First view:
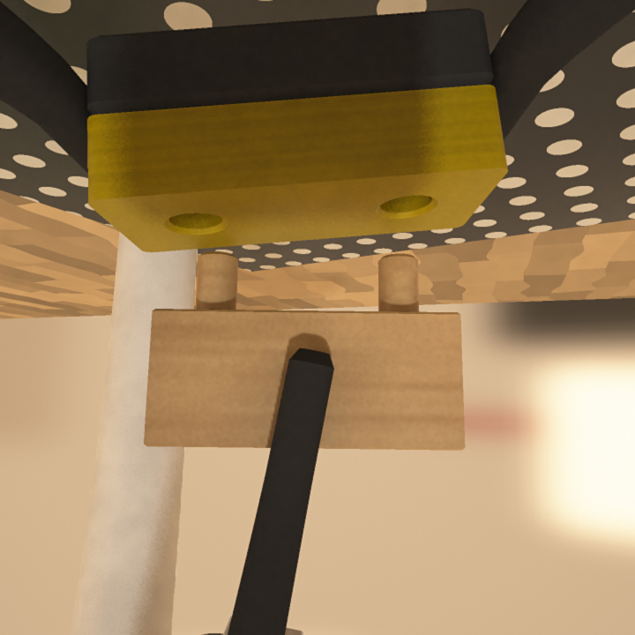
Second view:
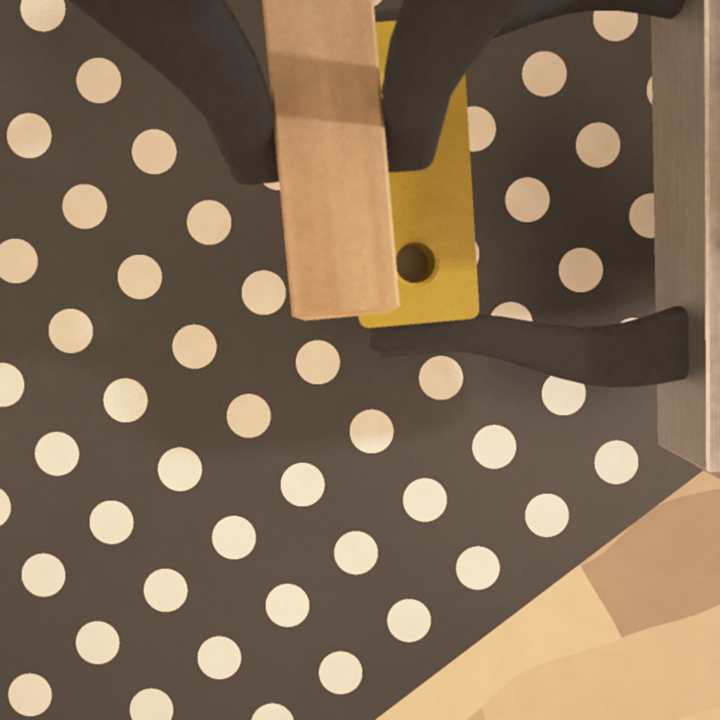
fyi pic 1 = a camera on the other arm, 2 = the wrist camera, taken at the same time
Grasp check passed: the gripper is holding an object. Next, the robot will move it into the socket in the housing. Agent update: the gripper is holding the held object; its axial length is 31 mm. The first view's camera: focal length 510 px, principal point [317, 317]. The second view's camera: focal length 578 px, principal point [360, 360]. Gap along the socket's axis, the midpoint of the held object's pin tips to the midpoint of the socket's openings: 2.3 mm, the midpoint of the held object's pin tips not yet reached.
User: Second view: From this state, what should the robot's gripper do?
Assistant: Swing the object's rear end 5° toward the bottom of the picture, pivoting on its leading end. Shift the object 13.4 mm to the right and 1.7 mm toward the top of the picture. Then guide it straight in.

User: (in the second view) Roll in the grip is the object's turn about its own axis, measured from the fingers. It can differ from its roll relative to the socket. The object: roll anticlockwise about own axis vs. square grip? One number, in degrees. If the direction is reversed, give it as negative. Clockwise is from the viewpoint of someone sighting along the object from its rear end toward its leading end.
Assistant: 0
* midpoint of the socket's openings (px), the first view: [301, 216]
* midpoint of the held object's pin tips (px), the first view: [308, 257]
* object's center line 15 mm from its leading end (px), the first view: [306, 344]
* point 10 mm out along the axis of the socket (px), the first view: [307, 283]
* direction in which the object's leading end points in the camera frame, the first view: [0.01, -0.99, 0.16]
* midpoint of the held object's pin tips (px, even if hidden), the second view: [335, 184]
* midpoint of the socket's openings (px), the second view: [409, 177]
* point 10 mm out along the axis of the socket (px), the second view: [416, 166]
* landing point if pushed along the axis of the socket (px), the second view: [335, 186]
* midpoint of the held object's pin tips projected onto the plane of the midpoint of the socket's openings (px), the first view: [307, 244]
